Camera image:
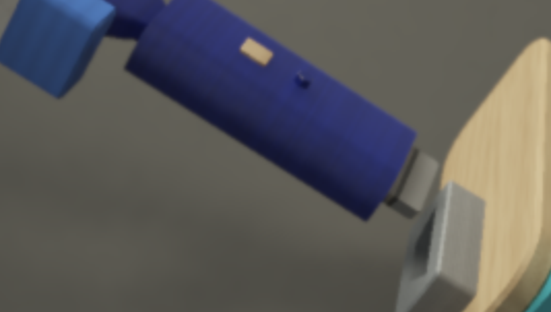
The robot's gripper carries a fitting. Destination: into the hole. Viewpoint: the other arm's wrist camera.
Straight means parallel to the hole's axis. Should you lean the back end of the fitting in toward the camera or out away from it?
toward
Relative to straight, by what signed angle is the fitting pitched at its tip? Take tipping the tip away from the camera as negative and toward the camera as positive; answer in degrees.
+7°
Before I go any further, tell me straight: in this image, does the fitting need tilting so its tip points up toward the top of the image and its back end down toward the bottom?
Yes
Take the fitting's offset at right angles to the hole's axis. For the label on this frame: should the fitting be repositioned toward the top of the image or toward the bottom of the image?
Bottom
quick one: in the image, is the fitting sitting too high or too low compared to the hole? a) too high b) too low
a
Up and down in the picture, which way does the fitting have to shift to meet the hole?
Down
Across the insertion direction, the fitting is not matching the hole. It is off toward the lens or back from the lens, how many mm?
Back from the lens, 7 mm.
